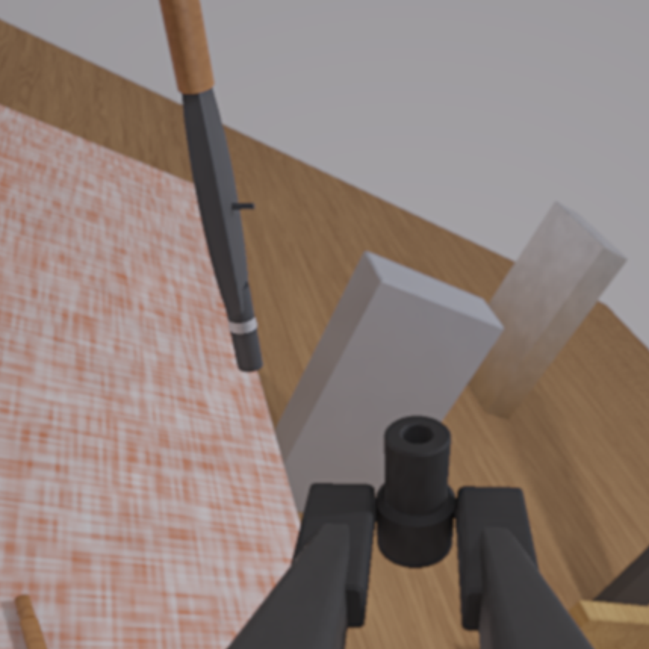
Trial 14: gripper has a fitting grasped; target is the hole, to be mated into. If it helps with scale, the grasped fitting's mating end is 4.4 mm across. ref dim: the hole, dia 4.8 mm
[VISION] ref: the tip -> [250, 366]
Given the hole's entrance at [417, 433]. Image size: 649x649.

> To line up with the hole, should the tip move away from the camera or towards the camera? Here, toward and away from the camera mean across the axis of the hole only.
Towards

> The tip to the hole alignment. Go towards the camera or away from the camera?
Towards

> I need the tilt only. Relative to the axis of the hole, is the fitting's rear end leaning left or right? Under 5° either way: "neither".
neither

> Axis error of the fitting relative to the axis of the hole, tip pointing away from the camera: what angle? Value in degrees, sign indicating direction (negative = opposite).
-0.9

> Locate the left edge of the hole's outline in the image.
[401, 434]

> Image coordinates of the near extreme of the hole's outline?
[420, 443]

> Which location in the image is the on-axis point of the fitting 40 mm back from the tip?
[197, 91]

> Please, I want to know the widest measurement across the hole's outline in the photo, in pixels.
32 px

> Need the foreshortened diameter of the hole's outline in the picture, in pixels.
19 px

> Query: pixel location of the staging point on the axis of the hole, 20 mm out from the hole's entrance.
[421, 308]

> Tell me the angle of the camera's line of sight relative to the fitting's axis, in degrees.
60.9°

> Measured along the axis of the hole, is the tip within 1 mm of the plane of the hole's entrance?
Yes

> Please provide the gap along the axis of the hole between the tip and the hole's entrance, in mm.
1 mm

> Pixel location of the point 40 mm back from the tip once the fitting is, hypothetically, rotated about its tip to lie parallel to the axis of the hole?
[204, 92]

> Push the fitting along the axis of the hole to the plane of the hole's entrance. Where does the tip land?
[250, 370]

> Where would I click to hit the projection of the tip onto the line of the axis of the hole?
[417, 429]
